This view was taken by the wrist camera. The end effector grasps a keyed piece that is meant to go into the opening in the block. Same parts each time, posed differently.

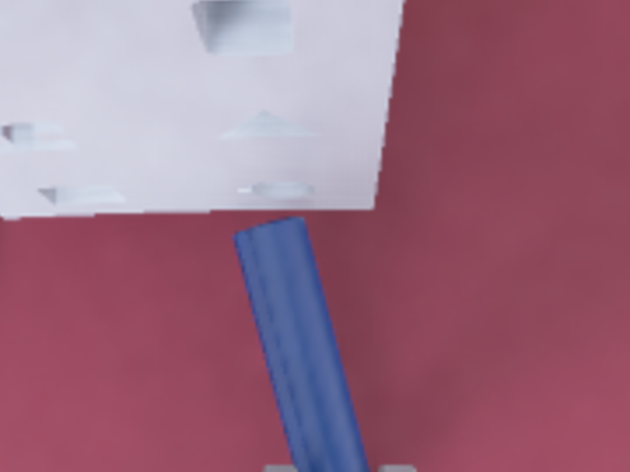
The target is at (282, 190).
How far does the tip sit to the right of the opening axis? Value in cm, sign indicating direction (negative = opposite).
-0.11
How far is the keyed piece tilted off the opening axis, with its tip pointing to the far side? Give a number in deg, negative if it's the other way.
-6
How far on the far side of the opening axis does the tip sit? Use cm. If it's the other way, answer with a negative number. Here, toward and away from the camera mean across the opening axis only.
0.47
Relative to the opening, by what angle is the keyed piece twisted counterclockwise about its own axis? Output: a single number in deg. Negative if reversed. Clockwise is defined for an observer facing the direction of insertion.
-17
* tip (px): (273, 223)

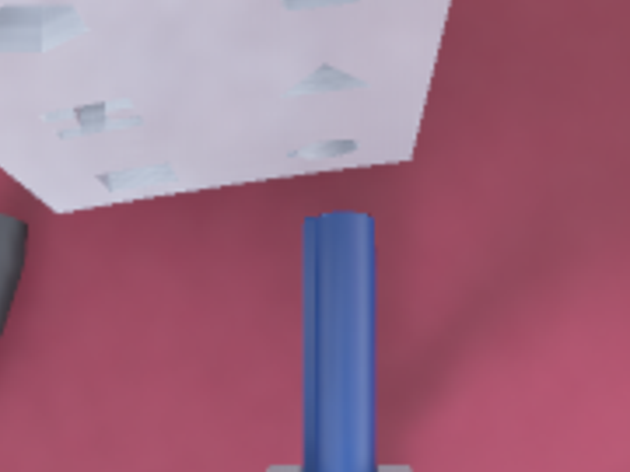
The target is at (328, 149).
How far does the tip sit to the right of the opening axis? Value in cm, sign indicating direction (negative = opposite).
0.09
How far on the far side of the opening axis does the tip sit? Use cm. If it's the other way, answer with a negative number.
0.18
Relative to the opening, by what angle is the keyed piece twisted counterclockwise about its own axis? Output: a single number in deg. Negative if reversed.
0
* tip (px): (344, 217)

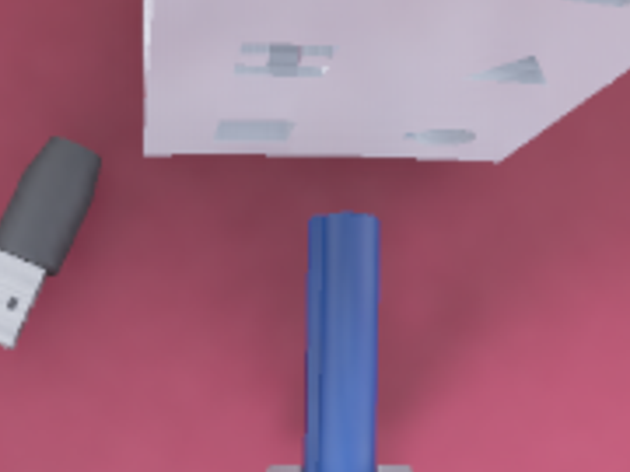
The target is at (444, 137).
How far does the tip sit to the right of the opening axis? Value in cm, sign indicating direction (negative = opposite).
-1.34
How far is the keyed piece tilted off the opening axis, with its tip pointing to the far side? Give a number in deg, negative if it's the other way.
2
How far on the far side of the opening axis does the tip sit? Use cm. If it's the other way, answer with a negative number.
0.09
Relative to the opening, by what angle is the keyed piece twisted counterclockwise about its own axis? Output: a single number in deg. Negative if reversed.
-3
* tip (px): (349, 218)

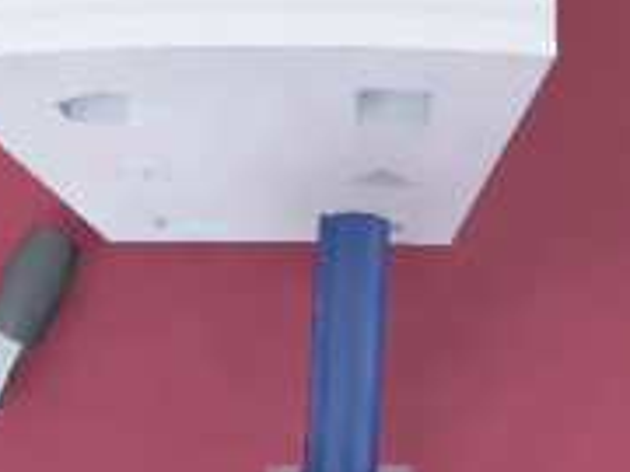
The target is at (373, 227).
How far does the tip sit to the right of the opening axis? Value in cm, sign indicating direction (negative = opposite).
-0.20
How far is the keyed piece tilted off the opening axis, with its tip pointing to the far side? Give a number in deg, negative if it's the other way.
0
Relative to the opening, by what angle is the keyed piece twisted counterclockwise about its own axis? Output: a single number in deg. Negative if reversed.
-11
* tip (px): (359, 218)

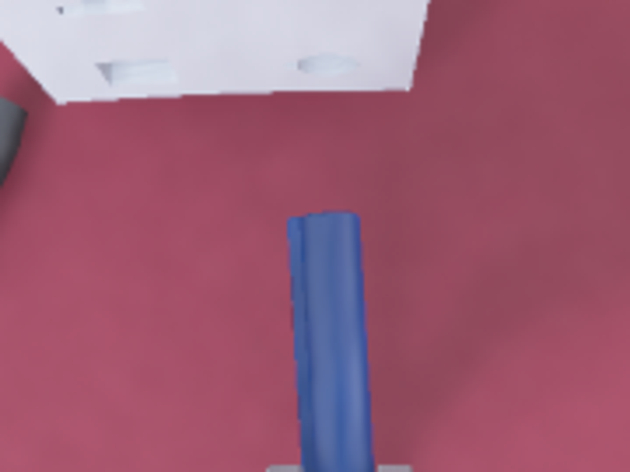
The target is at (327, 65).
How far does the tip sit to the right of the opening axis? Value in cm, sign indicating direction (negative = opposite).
-0.01
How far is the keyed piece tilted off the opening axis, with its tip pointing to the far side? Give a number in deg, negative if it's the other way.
-3
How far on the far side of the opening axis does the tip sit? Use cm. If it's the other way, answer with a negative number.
0.00
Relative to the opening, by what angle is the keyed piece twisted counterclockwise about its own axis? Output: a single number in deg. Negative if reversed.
-7
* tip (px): (328, 216)

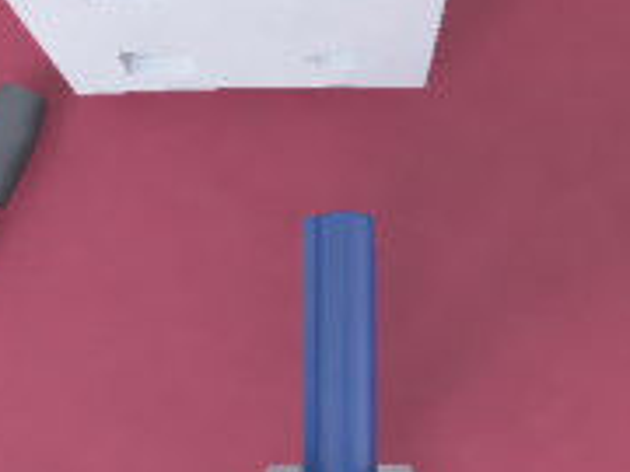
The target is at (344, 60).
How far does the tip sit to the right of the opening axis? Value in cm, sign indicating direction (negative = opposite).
0.00
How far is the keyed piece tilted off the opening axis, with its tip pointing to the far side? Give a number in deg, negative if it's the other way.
0
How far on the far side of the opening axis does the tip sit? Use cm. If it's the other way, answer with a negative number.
0.00
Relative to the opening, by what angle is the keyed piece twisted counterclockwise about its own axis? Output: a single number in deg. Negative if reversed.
0
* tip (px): (344, 217)

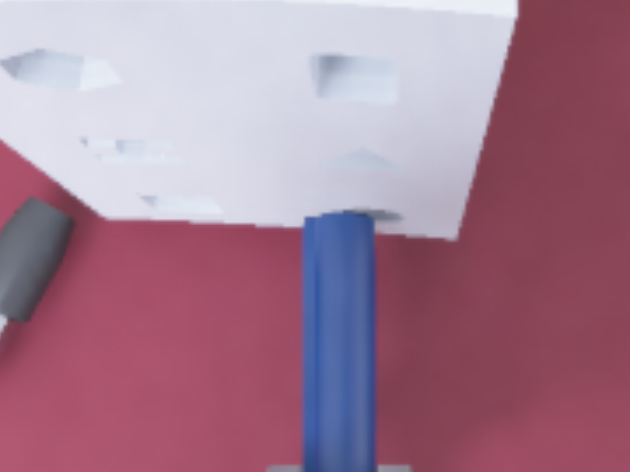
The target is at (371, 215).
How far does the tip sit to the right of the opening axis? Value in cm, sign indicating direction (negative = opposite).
-0.37
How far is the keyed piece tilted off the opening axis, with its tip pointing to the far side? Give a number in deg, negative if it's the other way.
0
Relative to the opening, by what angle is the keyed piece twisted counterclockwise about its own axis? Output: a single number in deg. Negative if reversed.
-3
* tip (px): (344, 217)

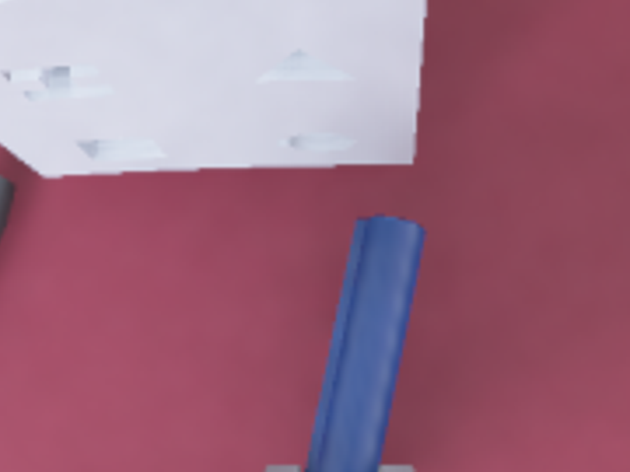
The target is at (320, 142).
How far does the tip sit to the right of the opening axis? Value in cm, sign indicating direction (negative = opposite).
1.00
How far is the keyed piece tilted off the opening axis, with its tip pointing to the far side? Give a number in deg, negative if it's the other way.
2
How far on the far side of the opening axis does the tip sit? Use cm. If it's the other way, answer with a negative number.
1.06
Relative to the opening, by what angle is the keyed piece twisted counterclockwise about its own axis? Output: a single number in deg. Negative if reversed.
16
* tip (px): (396, 224)
